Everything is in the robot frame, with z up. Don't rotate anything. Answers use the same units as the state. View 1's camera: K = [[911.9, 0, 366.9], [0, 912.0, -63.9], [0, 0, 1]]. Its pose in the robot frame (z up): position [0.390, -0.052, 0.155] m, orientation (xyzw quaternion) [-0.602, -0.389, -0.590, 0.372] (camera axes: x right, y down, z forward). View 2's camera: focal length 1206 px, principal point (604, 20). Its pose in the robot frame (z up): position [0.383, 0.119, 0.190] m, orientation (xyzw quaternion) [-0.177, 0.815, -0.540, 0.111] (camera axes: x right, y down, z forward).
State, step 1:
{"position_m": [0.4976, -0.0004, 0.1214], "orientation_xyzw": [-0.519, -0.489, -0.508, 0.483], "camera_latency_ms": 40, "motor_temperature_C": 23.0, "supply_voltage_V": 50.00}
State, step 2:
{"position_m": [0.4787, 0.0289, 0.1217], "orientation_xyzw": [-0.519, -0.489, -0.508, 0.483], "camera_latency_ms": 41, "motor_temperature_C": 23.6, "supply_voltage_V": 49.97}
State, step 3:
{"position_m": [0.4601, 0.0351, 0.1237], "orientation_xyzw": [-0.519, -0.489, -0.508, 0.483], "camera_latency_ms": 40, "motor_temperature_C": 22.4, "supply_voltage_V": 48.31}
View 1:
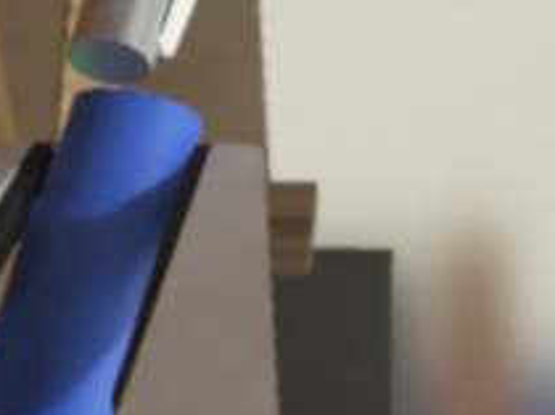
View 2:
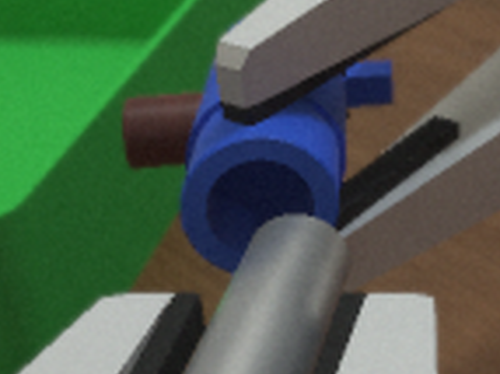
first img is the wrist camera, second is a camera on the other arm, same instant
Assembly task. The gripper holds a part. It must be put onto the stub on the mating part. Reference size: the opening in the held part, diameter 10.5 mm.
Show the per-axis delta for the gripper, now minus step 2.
[-0.0186, 0.0062, 0.0020]
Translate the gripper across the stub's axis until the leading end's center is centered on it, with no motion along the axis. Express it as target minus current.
[-0.0041, -0.0018, -0.0035]
